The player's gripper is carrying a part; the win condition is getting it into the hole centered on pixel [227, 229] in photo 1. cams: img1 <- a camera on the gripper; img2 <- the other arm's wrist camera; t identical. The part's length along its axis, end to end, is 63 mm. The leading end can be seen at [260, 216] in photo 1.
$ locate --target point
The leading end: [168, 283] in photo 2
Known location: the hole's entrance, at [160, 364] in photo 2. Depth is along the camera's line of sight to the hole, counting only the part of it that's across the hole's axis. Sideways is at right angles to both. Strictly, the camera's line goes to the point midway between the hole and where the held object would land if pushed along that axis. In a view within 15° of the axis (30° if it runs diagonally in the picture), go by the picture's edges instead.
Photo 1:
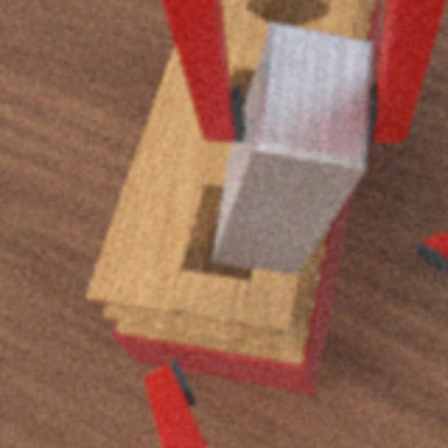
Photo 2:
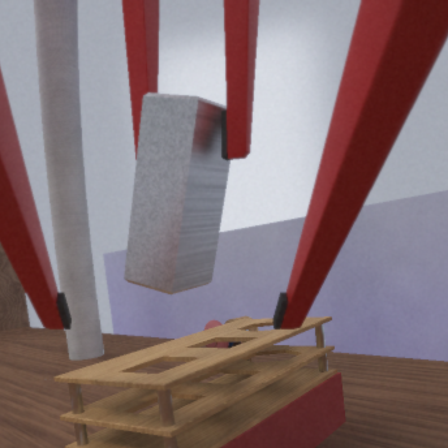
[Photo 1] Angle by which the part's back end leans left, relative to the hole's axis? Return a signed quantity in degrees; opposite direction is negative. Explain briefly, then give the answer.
Leading end at [260, 216]
50 mm back along its center line: [302, 122]
If it were straight, that would be at [223, 107]
The difference has a component of 67.2 px right
At about 5.02 px/mm, that's 67.2 / 5.02 = 13.4 mm
Its back end leans asin(13.4 / 50) = 16° that way, so its leading end points left
Answer: -16
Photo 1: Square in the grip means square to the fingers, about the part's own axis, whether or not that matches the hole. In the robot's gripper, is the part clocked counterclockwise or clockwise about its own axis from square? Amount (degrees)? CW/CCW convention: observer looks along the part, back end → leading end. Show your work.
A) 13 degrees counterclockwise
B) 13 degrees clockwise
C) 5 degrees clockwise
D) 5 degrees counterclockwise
Across its leading end, its midline runs from [225, 210] to [296, 222]
Square in the fingers, that would run from [224, 213] to [296, 219]
So it's rolled about 5° clockwise
Answer: C
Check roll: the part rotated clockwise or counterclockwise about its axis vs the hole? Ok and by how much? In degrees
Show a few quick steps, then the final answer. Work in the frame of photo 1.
Across its leading end, its midline runs from [225, 210] to [296, 222]
Matched to the hole, that would run from [225, 207] to [295, 226]
So it's rolled about 6° counterclockwise
Answer: Counterclockwise, 6 degrees
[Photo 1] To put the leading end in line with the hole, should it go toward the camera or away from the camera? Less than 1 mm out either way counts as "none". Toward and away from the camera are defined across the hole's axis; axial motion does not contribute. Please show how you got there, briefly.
Photo 1: leading end at [260, 216], hole at [227, 229]
Photo 2: leading end at [168, 283], hole at [160, 364]
Let g be the gap along the axis, d the offset away from photo 1's camera, and s the offset to the right in photo 1
s ≈ 9.7 mm
In photo 1 it looks -0.4 mm out along the axis: 0.46 g + 0.89 d - 0.04 s = -0.4
In photo 2 it looks 28.9 mm out along the axis: 0.98 g + 0.19 d - 0.03 s = 28.9
Solving: g = 33.1 mm, d = -17.1 mm
Answer: Away
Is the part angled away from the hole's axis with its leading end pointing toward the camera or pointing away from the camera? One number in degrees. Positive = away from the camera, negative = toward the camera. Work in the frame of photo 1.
+10
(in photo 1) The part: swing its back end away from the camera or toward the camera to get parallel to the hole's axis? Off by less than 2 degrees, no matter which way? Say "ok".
Away
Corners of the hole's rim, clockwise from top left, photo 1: [205, 182], [272, 191], [250, 281], [179, 269]
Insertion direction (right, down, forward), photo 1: [0.10, 0.55, 0.83]
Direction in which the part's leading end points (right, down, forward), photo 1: [-0.21, 0.48, 0.85]
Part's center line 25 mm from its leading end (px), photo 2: [177, 215]
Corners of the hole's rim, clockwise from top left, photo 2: [117, 371], [163, 356], [201, 357], [157, 373]
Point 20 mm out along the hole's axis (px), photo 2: [154, 316]
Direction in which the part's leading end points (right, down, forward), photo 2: [-0.13, 0.95, 0.29]
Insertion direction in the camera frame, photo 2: [0.12, 0.99, 0.09]
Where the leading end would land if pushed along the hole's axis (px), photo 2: [179, 371]
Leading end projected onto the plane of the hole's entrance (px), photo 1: [278, 267]
